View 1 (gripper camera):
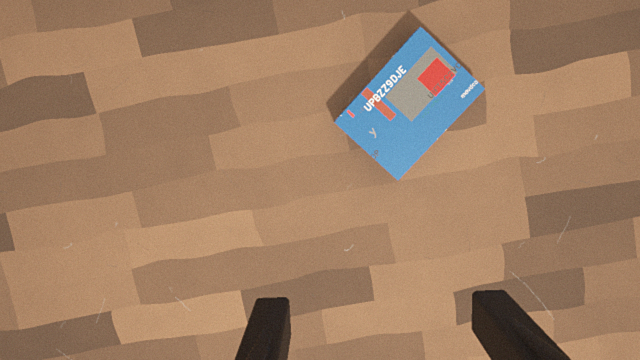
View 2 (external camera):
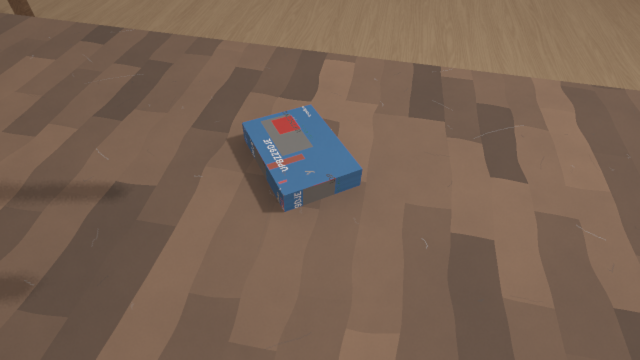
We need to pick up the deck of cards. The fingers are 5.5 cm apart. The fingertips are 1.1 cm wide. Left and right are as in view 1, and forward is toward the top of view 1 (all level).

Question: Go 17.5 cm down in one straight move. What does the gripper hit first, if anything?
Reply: Nothing
